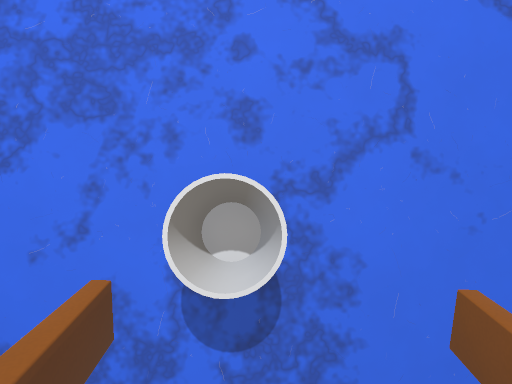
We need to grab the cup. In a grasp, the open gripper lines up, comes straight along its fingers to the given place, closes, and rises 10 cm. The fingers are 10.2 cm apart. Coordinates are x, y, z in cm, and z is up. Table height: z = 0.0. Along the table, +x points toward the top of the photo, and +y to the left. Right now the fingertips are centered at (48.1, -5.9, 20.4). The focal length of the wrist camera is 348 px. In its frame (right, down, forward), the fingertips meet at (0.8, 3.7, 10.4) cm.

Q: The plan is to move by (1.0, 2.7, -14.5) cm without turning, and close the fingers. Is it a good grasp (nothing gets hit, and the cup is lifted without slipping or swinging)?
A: Yes.
